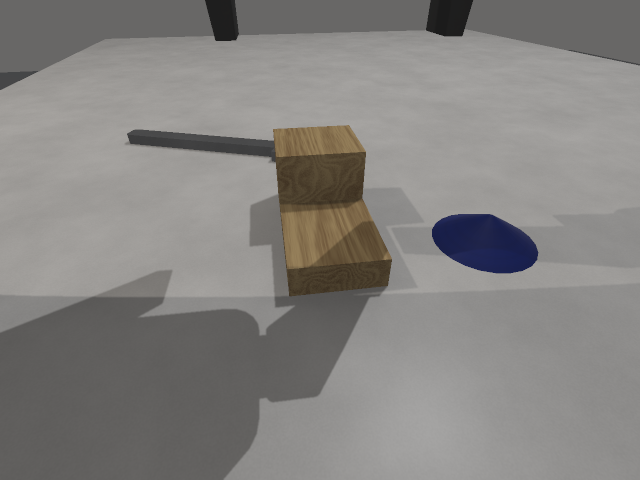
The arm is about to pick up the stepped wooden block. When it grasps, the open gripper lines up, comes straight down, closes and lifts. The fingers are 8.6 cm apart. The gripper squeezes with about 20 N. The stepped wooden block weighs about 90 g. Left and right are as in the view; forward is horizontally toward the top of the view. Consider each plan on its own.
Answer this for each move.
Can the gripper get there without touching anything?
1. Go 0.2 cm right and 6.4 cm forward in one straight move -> Yes
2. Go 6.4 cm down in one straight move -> Yes
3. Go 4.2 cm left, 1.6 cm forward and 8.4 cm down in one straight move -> No
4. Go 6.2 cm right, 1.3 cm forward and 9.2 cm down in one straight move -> No
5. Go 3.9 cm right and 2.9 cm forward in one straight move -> Yes
